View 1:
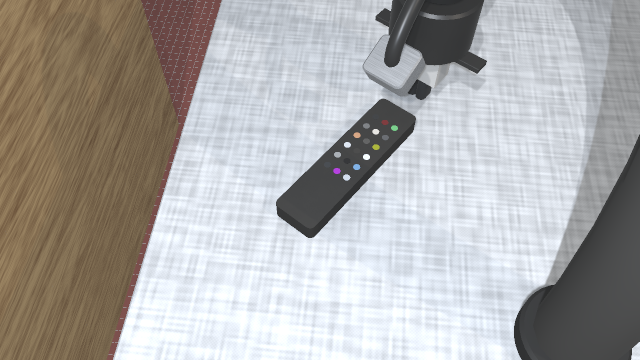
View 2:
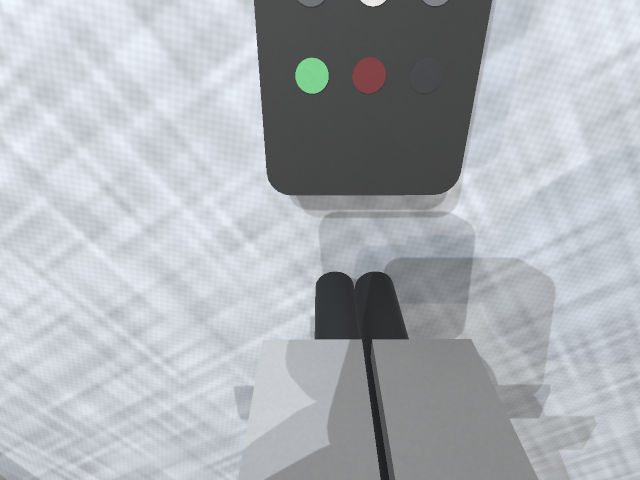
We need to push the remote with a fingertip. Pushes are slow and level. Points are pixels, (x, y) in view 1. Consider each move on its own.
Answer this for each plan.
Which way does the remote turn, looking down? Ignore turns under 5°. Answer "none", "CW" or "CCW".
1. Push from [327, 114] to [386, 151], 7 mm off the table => CW
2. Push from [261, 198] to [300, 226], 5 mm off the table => CCW
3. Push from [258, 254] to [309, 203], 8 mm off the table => none
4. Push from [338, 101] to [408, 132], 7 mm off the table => CW
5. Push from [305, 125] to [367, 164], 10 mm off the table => CW
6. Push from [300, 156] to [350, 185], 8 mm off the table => CCW
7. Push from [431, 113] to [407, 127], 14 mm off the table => none
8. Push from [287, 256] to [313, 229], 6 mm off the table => none
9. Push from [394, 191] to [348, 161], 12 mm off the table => none
